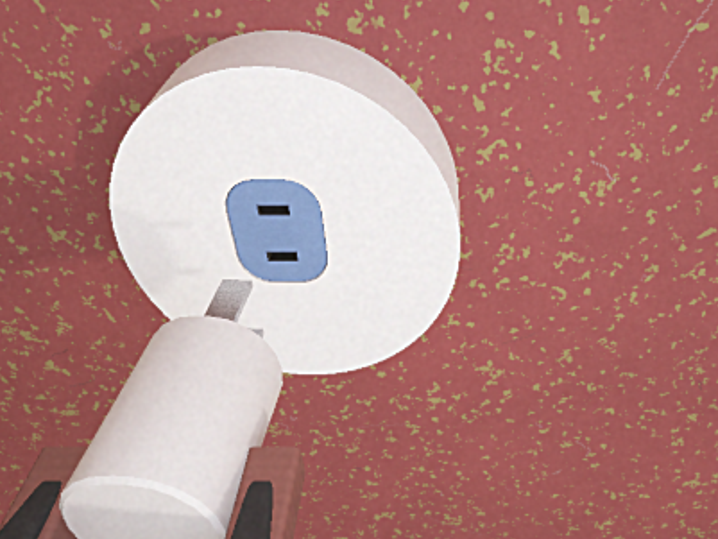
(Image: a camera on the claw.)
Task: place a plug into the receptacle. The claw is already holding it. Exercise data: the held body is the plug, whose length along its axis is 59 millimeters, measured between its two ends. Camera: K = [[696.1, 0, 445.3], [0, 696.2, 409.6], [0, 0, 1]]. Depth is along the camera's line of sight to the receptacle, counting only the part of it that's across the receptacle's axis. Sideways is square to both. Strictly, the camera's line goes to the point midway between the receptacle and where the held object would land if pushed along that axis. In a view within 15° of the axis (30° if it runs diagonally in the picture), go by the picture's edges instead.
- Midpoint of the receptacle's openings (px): (278, 234)
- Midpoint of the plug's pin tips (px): (244, 306)
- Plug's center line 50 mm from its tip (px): (163, 485)
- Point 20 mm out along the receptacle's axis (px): (262, 280)
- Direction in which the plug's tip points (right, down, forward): [0.06, -0.70, 0.71]
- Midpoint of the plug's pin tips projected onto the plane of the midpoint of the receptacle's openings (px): (268, 238)
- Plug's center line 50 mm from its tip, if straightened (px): (182, 486)
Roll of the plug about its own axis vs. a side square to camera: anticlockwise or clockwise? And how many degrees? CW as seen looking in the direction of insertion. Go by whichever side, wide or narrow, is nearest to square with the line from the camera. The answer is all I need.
Anticlockwise, 30°
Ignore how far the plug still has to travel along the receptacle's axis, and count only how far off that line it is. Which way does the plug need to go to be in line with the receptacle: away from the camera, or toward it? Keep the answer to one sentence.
It needs to go toward the camera.
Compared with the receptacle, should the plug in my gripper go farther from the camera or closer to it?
It should go closer to the camera.
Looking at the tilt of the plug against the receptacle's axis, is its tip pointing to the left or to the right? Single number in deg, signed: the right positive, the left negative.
3
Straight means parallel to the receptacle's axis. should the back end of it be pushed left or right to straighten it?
right
